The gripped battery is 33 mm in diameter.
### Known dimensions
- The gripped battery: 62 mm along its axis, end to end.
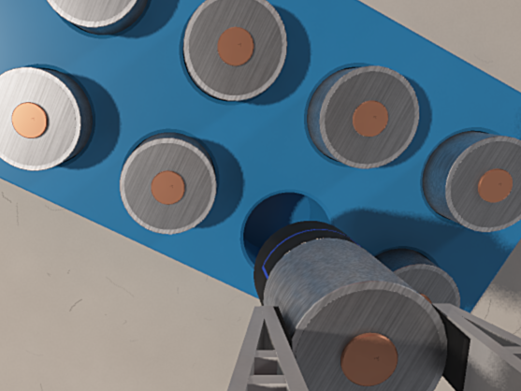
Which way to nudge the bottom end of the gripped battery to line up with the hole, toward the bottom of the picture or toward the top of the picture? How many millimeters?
0 mm
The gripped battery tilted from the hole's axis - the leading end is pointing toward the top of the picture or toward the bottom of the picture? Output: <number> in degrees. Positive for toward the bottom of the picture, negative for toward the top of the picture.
+1
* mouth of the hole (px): (287, 236)
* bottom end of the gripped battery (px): (306, 272)
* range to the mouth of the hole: 22.0 cm
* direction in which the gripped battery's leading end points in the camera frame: [-0.02, -0.27, 0.96]
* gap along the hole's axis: 45 mm
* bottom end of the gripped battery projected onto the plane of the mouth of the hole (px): (284, 236)
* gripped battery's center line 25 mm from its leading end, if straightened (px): (324, 301)
